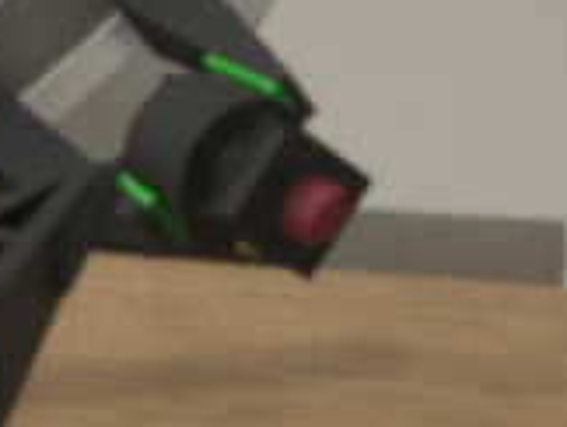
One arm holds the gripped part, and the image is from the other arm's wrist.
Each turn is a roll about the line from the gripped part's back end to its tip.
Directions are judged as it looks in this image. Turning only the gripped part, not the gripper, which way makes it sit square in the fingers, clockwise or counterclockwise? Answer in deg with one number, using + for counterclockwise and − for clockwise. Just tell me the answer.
-16
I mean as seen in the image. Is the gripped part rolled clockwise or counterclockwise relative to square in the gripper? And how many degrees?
16° counterclockwise
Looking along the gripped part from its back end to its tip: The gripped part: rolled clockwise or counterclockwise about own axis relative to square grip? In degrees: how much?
16° clockwise
